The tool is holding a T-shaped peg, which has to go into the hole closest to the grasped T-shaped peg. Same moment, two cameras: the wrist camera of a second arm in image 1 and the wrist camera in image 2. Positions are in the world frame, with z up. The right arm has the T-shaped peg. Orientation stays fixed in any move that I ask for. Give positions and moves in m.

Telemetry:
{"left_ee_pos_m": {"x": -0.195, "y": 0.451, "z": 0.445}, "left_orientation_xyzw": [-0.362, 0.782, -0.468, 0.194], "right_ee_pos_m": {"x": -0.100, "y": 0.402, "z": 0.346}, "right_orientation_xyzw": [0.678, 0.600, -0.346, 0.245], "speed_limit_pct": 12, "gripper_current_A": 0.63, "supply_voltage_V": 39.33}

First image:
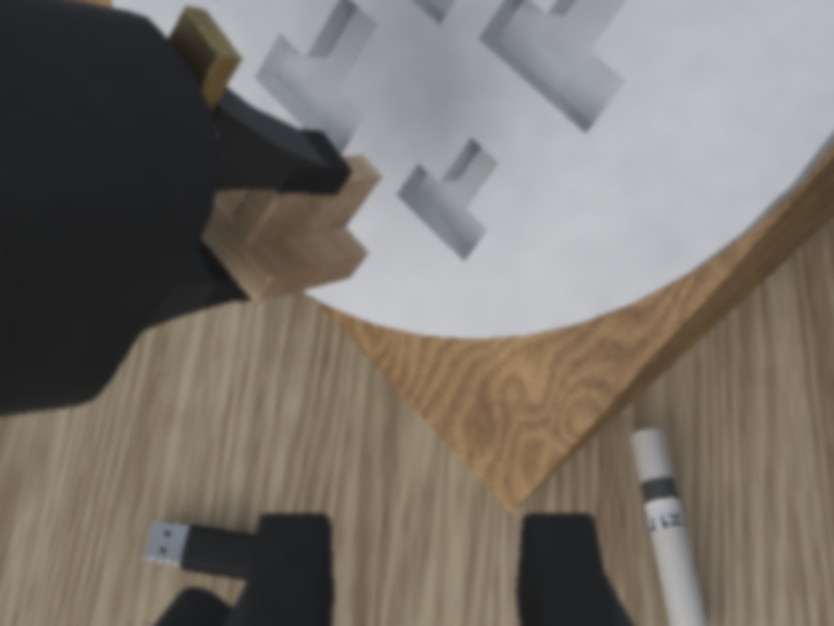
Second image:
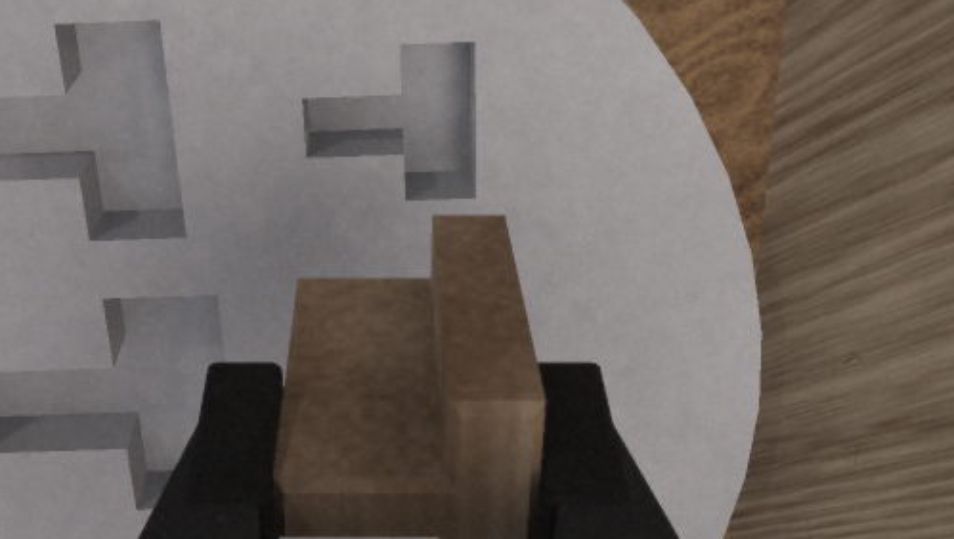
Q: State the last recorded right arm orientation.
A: [0.678, 0.600, -0.346, 0.245]
